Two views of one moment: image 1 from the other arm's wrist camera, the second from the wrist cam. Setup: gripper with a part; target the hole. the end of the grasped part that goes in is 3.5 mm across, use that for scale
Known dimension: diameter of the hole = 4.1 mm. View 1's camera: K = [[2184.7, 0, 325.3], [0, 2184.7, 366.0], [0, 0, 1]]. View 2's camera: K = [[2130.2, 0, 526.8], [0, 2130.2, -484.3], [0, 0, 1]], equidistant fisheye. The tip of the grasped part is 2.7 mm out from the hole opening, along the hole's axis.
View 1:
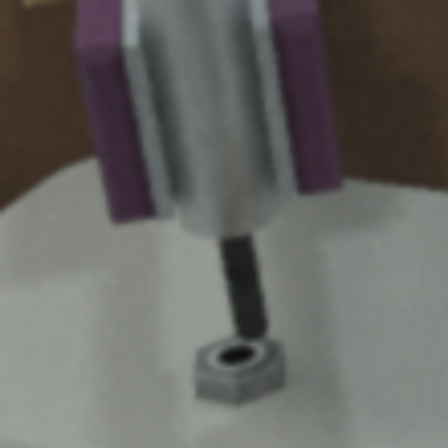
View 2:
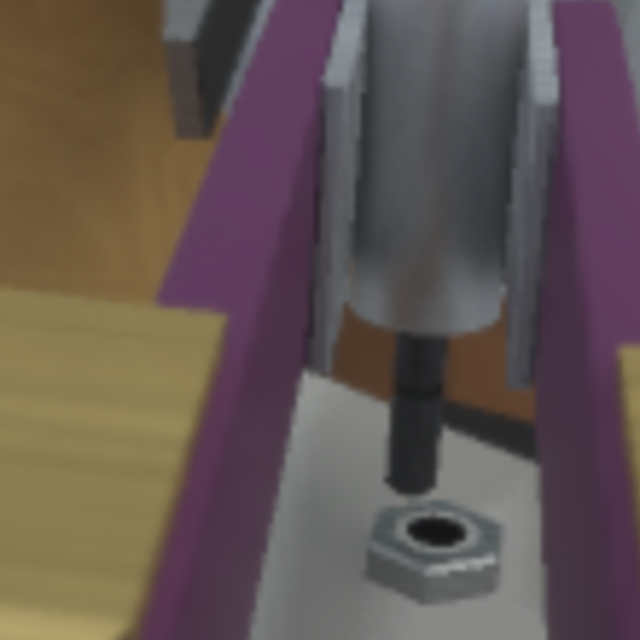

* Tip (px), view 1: [252, 335]
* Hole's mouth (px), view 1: [236, 355]
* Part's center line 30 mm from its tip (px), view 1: [203, 60]
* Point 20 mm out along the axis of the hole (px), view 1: [203, 176]
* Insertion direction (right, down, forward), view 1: [0.14, 0.85, 0.50]
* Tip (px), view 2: [410, 488]
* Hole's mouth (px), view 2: [436, 532]
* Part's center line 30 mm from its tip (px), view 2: [442, 76]
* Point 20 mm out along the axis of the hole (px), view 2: [458, 272]
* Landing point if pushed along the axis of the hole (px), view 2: [407, 521]
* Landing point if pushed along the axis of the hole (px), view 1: [256, 358]
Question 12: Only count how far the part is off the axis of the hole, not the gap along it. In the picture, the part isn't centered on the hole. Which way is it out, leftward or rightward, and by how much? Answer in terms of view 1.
Rightward, 1.9 mm
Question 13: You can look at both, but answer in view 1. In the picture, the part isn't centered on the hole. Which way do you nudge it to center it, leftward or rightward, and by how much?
Leftward, 1.9 mm
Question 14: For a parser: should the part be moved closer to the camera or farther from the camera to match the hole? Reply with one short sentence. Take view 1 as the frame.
It should be moved farther from the camera.
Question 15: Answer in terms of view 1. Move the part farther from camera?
Yes
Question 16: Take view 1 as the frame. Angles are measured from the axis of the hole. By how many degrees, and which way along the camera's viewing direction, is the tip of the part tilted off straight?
2° away from the camera
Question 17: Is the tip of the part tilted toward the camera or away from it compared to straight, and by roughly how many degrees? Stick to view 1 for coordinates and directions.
Away from the camera, 2°
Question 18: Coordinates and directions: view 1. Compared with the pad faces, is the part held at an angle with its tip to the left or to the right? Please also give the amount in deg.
0°
